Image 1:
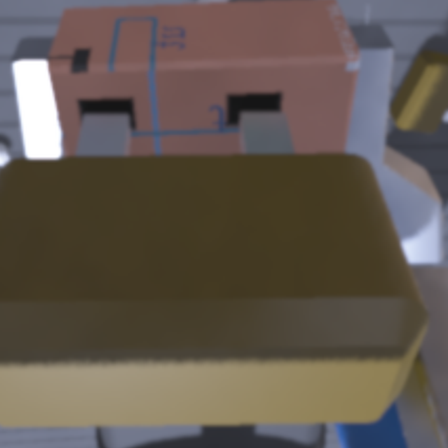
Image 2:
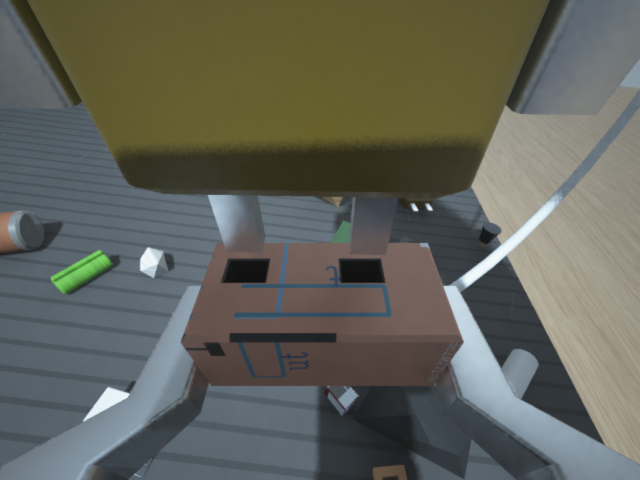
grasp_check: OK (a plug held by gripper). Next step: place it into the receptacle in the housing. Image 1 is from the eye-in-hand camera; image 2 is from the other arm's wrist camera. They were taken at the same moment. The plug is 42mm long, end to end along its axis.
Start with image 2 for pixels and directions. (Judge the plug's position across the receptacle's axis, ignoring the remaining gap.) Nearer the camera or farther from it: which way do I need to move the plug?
Nearer the camera.
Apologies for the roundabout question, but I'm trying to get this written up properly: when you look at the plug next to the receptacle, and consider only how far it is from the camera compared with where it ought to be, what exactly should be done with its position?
Move it closer to the camera
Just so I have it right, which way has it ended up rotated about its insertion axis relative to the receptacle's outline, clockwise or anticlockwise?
Clockwise
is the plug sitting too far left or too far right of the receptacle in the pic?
too far right
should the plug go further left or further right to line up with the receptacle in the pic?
further left
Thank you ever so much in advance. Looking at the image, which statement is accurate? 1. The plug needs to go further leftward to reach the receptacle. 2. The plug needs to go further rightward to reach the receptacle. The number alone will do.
1
